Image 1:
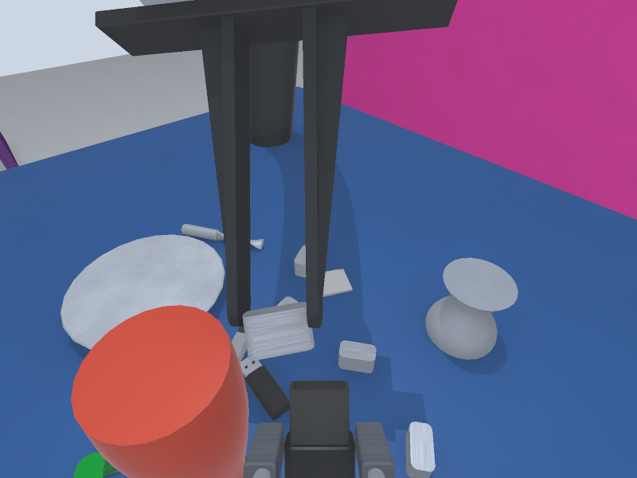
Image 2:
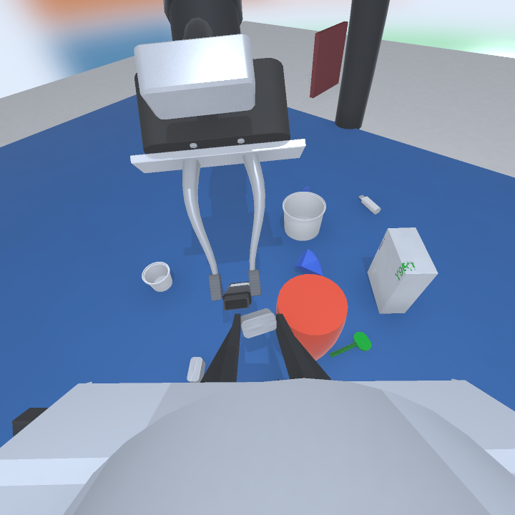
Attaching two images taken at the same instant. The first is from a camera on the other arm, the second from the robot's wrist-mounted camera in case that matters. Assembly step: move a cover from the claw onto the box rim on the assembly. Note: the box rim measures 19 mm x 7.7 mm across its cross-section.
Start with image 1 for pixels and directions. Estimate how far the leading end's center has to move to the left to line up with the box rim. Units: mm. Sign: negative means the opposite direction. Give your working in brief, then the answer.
Leading end at x=281, y=350, box rim at x=319, y=385
Gap along the axis ≈ 7.8 mm
Pushed straight on, it lands at x=281, y=372
Its miss has a component of 37.0 px to the left
Scale that way ≈ 2.93 px/mm
Offset = 37.0 / 2.93 = 12.6 mm
=> -12.6
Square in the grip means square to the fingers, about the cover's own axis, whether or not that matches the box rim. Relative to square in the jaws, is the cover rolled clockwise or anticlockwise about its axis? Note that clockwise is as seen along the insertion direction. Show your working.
Across its leading end, its midline runs from x=248, y=356 to x=313, y=344
Square in the fingers, that would run from x=250, y=353 to x=313, y=347
So it's rolled about 16° anticlockwise
=> anticlockwise
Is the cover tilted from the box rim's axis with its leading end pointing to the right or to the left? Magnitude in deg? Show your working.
Leading end at x=281, y=350
10 mm back along its center line: x=277, y=323
If it were straight, that would be at x=281, y=322
The difference has a component of 3.7 px to the left
At about 2.8 px/mm, that's 3.7 / 2.8 = 1.3 mm
Its rear end leans asin(1.3 / 10) = 7° that way, so its leading end points to the right
=> 7 degrees right
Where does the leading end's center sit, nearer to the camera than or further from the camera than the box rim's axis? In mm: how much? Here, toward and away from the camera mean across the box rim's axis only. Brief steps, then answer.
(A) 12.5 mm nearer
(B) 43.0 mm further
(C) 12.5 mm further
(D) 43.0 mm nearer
Image 1: leading end at x=281, y=350, box rim at x=319, y=385
Image 2: leading end at x=256, y=319, box rim at x=236, y=304
Let g be the gap along the axis, d the offset away from image 1's camera, and s the offset to the right in image 1
s ≈ -12.7 mm
In image 1 it looks 11.6 mm out along the axis: 0.93 g + 0.38 d + 0.02 s = 11.6
In image 2 it looks 7.5 mm out along the axis: 0.21 g + 0.89 d + 0.41 s = 7.5
Solving: g = 7.6 mm, d = 12.5 mm
=> C
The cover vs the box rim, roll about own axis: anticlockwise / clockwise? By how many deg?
9 degrees anticlockwise
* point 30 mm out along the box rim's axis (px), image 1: x=318, y=293
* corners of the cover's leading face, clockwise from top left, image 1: x=249, y=351, x=311, y=340, x=316, y=349, x=248, y=362
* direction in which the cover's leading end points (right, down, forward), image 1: [0.14, 0.99, 0.00]
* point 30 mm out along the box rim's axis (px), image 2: x=233, y=314
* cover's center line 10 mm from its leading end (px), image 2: x=258, y=323
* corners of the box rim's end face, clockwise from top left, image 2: x=222, y=300, x=248, y=297, x=249, y=307, x=223, y=310
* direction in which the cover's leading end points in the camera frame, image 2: [-0.17, -0.04, 0.99]
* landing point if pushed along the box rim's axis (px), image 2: x=255, y=317
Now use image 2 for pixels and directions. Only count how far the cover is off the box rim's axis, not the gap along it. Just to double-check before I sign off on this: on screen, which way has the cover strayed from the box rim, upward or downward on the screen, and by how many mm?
Downward, 9.9 mm
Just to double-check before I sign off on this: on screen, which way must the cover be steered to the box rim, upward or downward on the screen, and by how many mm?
Upward, 9.9 mm
